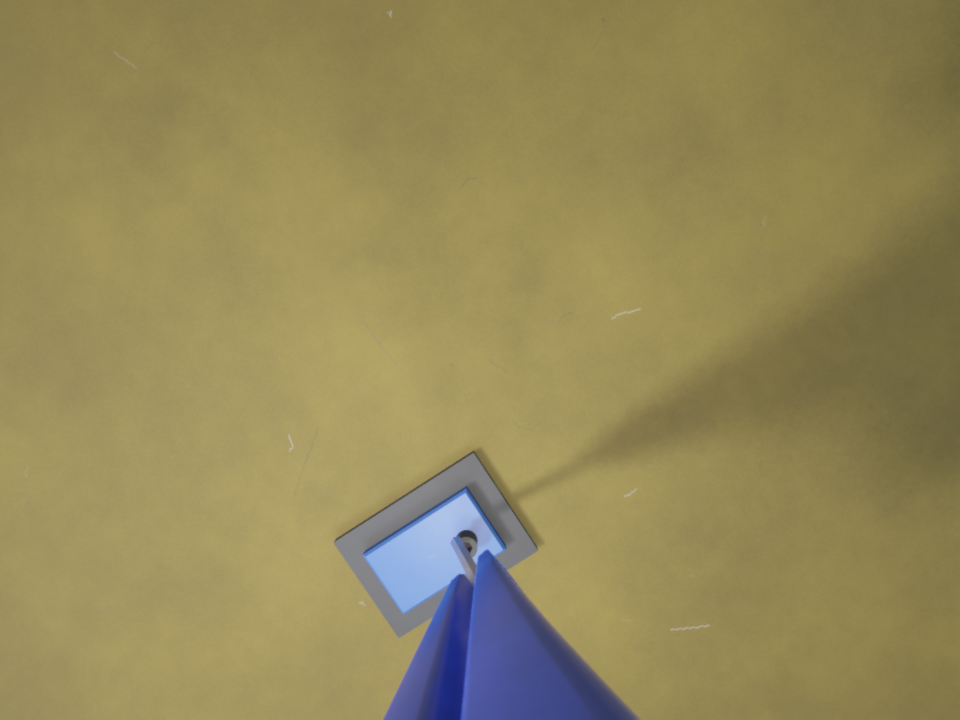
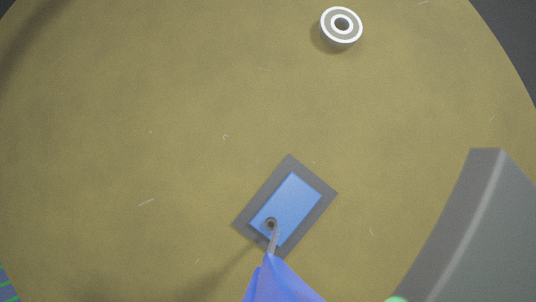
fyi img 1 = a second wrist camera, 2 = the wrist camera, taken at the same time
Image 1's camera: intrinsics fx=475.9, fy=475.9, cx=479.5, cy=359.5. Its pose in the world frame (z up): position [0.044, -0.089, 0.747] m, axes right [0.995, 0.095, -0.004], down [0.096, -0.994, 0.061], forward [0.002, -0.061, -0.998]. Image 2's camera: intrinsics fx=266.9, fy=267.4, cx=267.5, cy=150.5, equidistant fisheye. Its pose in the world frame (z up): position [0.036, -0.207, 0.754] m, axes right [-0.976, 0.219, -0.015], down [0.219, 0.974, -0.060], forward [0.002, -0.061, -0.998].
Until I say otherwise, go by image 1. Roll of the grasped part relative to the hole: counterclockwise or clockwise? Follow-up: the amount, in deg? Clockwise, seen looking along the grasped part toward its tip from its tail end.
Clockwise, 1 degree
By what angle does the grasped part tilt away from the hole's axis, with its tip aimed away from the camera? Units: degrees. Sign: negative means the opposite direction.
11
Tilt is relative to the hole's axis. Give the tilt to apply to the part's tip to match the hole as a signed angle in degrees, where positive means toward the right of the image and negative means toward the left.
+11°
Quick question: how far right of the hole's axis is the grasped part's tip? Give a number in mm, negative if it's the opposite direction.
-3.8
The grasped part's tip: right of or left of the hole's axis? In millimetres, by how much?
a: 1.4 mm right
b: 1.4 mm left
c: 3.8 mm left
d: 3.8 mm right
c
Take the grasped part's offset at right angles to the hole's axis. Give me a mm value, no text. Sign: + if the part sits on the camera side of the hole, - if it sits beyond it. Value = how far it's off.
3.0
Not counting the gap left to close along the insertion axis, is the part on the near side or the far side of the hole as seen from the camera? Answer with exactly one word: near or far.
near
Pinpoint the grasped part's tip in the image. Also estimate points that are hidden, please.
(456, 542)
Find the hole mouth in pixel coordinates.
(466, 548)
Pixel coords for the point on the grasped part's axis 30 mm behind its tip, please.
(471, 568)
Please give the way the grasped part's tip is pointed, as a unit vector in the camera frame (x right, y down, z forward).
[-0.20, 0.10, 0.97]
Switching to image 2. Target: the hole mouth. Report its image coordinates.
(270, 224)
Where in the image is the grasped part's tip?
(277, 228)
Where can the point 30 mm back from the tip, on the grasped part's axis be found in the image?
(270, 250)
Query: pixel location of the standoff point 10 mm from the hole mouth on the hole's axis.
(270, 227)
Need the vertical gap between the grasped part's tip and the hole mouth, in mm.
2.2 mm
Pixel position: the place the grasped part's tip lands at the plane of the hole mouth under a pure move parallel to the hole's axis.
(277, 227)
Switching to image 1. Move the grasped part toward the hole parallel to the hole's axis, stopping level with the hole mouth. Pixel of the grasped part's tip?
(456, 539)
